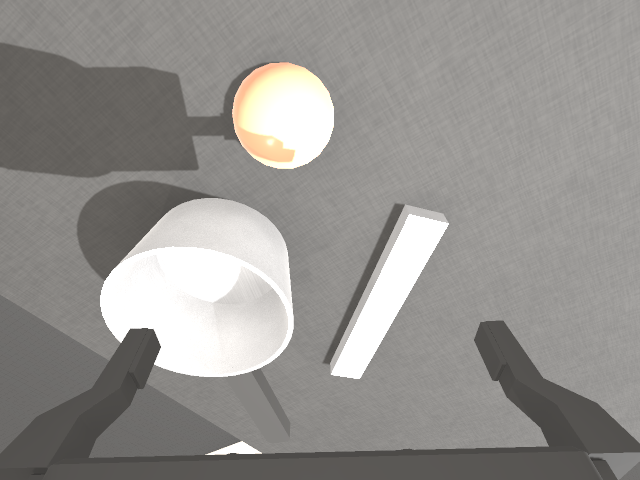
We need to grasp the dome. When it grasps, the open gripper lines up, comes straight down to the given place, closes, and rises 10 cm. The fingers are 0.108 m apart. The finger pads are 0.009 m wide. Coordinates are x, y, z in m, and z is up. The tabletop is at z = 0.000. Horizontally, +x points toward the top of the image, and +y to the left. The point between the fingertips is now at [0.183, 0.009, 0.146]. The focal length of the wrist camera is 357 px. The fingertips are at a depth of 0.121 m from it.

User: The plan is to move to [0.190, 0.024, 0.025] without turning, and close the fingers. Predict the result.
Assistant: A finger catches its edge, and pushes it aside.

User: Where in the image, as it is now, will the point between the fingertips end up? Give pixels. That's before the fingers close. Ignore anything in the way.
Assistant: [291, 167]

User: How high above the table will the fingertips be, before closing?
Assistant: 0.025 m

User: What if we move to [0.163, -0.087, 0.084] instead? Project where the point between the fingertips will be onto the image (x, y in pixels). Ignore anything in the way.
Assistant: [502, 262]

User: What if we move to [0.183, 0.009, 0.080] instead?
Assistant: [316, 226]

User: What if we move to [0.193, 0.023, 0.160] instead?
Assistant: [272, 351]

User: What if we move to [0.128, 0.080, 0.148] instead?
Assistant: [151, 427]
